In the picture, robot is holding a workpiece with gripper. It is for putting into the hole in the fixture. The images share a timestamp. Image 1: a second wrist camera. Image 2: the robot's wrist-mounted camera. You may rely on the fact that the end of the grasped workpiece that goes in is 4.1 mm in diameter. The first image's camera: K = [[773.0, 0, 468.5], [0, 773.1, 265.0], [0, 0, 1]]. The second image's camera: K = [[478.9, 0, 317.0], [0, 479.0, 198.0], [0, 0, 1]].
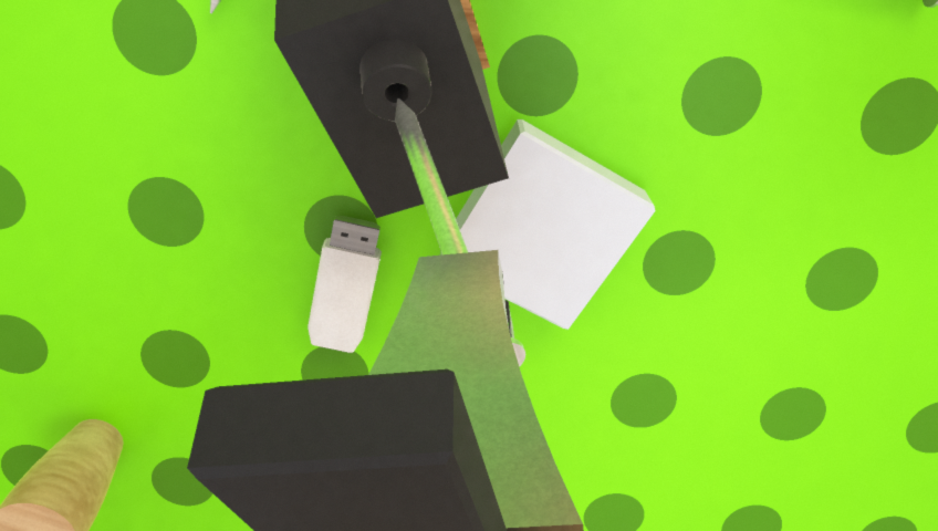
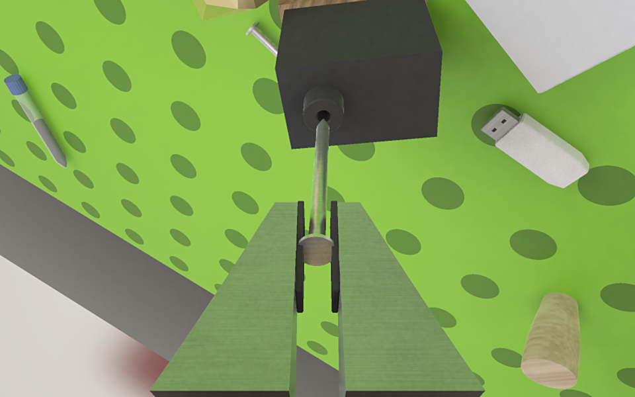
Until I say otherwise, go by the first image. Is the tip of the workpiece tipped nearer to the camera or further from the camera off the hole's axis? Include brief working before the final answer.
Tip at (398, 99)
30 mm back along its center line: (435, 199)
If it were straight, that would be at (412, 208)
The difference has a component of 4.3 px nearer to the camera
At about 4.04 px/mm, that's 4.3 / 4.04 = 1.1 mm
Its rear end leans asin(1.1 / 30) = 2° that way, so its tip points further from the camera
=> further
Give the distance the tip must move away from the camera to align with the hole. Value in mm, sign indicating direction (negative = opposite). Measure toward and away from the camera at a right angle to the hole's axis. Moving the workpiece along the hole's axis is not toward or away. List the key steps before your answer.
The first image: tip at (398, 99), hole at (397, 94)
The second image: tip at (323, 119), hole at (323, 117)
Let g be the gap along the axis, d the offset away from the first image's camera, and s the offset to the right in the first image
s ≈ 0.1 mm
In the first image it looks 1.0 mm out along the axis: 0.61 g + 0.79 d = 1.0
In the second image it looks 0.0 mm across the axis (right is positive): 0.99 d + 0.12 s = 0.0
Solving: g = 1.7 mm, d = 0.0 mm
=> 0.0
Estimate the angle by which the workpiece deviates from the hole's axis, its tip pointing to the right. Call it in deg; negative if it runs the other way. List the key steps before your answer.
Tip at (398, 99)
30 mm back along its center line: (435, 199)
If it were straight, that would be at (412, 208)
The difference has a component of 24.3 px to the right
At about 5.77 px/mm, that's 24.3 / 5.77 = 4.2 mm
Its rear end leans asin(4.2 / 30) = 8° that way, so its tip points to the left
=> -8
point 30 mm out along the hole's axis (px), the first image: (410, 201)
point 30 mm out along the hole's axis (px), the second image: (322, 176)
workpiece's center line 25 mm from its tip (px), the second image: (321, 158)
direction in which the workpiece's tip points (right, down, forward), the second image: [0.04, -0.59, 0.81]
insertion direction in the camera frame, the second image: [0.02, -0.70, 0.71]
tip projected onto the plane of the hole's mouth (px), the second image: (323, 116)
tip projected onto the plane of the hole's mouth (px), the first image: (397, 94)
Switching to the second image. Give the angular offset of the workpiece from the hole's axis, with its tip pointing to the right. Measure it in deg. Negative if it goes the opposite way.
1
